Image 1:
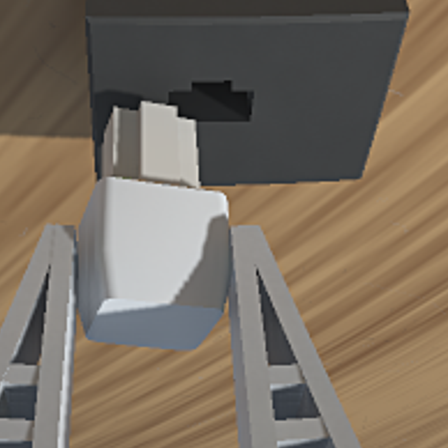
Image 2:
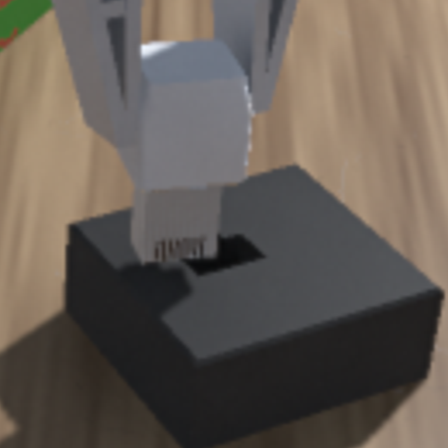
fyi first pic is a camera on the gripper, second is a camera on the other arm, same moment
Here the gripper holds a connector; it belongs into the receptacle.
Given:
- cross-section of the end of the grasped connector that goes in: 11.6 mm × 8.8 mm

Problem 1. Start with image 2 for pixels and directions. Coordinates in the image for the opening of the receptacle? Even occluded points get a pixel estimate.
(220, 254)

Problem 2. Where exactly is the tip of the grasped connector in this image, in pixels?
(172, 248)

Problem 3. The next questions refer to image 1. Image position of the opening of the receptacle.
(210, 106)

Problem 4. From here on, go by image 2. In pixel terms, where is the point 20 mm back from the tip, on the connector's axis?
(181, 135)

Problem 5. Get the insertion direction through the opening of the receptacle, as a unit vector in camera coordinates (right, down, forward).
[-0.01, 0.83, 0.56]

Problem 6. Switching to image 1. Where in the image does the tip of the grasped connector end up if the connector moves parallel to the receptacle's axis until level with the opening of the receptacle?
(148, 107)

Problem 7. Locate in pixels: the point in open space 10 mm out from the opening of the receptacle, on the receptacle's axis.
(214, 161)

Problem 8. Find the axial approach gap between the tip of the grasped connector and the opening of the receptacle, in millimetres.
3.7

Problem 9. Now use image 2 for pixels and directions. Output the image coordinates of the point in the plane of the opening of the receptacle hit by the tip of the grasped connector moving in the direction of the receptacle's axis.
(171, 268)

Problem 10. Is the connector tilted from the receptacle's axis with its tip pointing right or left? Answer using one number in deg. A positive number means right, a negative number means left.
1

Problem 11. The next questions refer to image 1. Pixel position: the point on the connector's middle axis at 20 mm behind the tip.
(151, 243)

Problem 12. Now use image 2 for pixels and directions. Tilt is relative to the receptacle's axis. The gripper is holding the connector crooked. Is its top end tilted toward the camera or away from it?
away

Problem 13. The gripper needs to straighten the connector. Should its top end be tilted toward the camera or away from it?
toward

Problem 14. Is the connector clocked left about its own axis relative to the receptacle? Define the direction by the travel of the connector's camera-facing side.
yes

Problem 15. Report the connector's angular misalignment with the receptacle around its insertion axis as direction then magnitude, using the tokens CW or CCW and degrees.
CW 15

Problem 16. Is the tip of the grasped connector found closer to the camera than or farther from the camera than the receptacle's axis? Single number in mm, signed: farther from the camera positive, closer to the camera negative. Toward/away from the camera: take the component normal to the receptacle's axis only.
-5.0

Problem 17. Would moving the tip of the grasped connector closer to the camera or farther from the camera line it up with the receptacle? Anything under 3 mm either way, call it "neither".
farther

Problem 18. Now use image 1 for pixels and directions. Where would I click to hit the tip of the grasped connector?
(148, 126)

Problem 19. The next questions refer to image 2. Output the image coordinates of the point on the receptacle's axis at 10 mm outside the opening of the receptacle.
(226, 201)

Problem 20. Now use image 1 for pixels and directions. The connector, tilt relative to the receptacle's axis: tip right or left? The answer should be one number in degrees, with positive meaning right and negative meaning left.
-1
